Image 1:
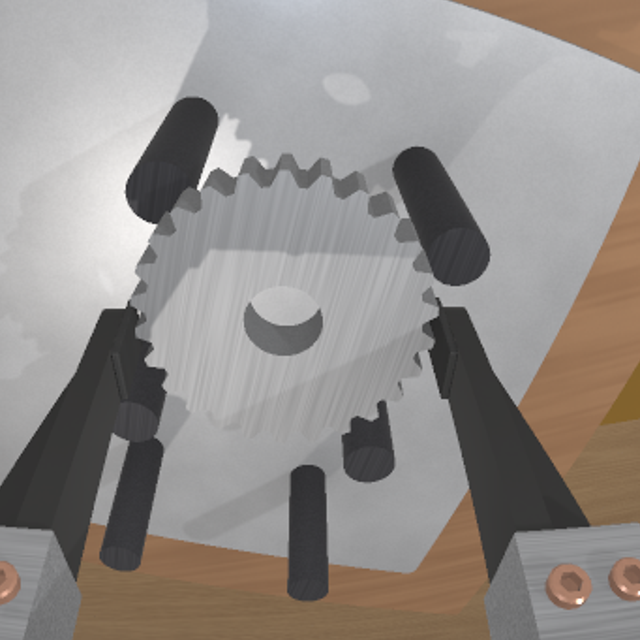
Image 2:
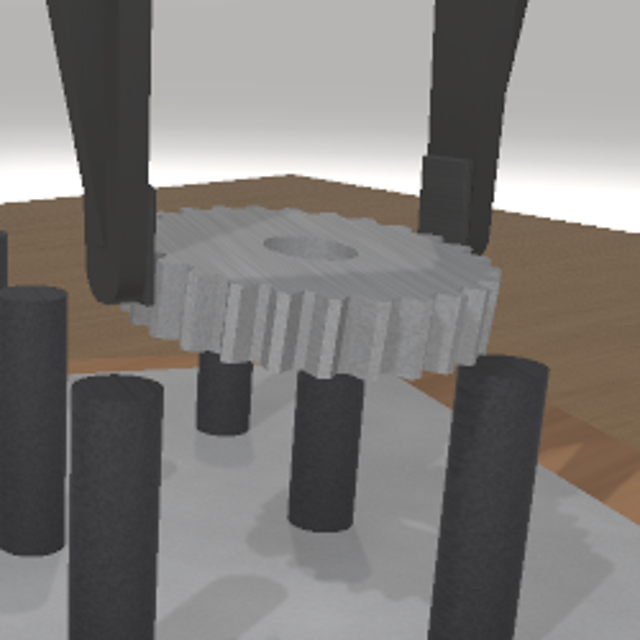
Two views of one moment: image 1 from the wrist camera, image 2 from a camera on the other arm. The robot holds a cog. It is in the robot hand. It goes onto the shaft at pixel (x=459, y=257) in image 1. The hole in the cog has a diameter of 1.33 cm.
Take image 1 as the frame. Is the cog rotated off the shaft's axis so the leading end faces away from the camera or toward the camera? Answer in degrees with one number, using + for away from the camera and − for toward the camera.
5

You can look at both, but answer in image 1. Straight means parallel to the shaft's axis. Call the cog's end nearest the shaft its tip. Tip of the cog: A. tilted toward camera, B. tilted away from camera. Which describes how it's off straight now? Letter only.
B

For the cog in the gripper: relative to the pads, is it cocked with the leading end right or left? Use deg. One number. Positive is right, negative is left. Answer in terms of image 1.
3

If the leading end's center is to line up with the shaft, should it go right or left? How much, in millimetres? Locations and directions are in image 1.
33 mm right

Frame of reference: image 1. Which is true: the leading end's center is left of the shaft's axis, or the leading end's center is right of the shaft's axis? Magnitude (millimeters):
33 mm left
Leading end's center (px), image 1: (285, 294)
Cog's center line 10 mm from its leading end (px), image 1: (283, 321)
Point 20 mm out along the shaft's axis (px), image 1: (485, 317)
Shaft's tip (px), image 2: (117, 387)
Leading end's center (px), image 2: (300, 318)
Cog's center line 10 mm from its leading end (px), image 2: (310, 250)
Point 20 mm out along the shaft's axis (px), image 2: (121, 236)
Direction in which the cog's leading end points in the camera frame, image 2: [-0.07, 0.92, 0.38]
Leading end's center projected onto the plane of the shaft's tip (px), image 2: (297, 351)
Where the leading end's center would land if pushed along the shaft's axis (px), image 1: (286, 280)
